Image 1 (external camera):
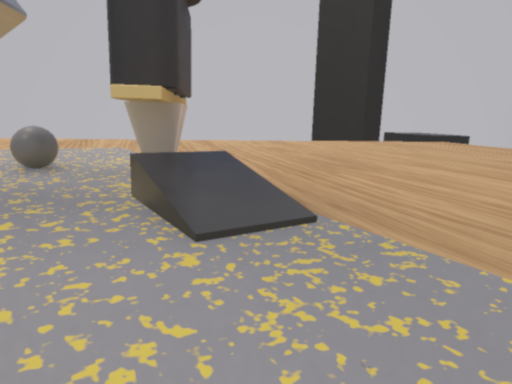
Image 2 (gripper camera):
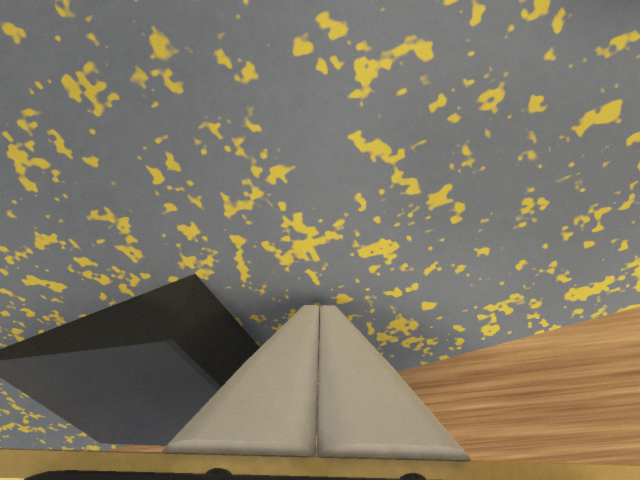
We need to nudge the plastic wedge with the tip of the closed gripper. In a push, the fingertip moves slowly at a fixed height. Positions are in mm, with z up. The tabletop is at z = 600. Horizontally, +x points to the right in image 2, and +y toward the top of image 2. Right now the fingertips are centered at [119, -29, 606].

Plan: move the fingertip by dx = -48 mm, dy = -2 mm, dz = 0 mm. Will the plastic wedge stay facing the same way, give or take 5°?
No.

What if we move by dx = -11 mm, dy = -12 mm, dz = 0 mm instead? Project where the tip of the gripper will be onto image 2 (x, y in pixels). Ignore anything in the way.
[281, 346]

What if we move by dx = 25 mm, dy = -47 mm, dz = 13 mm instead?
[395, 450]

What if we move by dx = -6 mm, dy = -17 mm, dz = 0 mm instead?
[300, 357]
